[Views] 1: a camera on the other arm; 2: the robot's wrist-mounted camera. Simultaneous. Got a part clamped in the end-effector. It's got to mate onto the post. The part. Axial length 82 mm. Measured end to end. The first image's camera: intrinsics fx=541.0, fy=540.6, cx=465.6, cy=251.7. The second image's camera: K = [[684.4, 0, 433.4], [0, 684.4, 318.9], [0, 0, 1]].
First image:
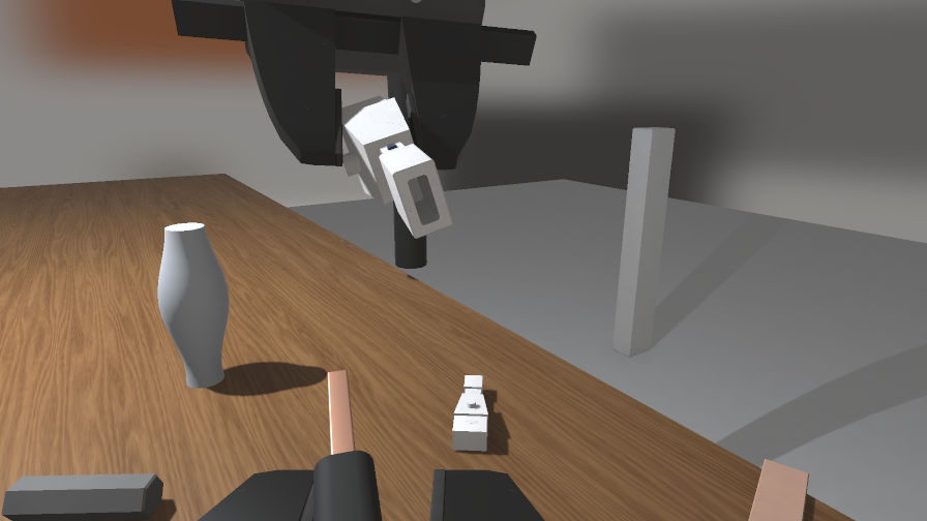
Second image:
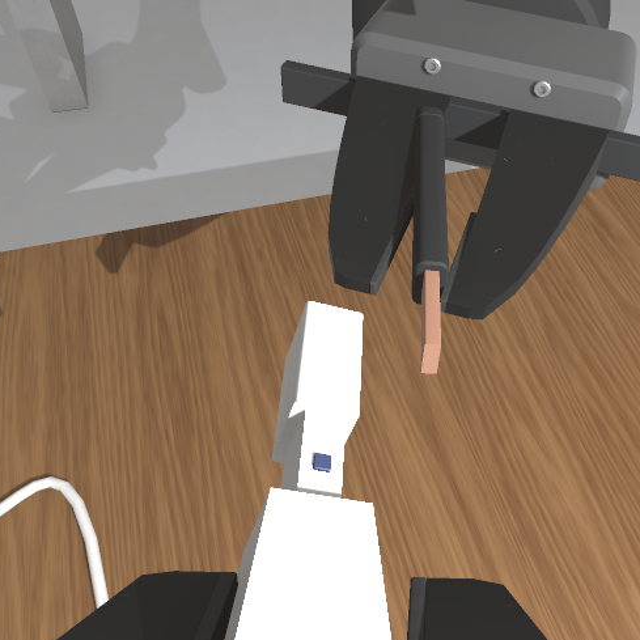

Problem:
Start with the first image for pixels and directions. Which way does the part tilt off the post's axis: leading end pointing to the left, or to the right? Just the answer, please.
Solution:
right
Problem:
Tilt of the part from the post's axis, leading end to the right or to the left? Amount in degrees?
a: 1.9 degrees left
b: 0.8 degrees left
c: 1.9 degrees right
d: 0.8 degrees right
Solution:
c
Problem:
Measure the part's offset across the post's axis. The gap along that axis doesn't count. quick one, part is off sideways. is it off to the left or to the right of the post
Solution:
to the right
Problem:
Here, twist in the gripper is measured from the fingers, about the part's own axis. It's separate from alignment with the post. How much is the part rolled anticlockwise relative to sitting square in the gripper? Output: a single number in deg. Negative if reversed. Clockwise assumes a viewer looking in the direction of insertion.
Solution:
-20.8
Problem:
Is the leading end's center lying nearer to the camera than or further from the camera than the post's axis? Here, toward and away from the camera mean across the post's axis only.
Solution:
nearer
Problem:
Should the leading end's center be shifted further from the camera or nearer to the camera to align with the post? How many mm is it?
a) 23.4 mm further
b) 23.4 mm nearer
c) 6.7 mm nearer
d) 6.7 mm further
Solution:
a
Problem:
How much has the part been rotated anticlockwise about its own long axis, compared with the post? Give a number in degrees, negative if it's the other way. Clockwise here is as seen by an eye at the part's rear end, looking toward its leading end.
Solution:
-15.9
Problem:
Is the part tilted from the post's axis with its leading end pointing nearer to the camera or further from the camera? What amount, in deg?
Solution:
further, 0.5 degrees
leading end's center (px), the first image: (424, 200)
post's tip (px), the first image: (339, 393)
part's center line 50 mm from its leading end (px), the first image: (385, 154)
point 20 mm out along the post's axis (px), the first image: (335, 337)
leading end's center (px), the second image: (323, 337)
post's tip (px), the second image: (430, 359)
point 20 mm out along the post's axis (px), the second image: (431, 439)
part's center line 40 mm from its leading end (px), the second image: (299, 593)
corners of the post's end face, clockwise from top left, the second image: (424, 343), (441, 344), (436, 373), (420, 373)
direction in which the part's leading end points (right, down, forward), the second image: [-0.05, -0.71, 0.70]
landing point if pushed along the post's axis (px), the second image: (335, 249)
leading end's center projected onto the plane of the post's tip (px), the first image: (447, 233)
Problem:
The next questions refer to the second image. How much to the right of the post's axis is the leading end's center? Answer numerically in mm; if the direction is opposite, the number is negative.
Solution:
-19.2
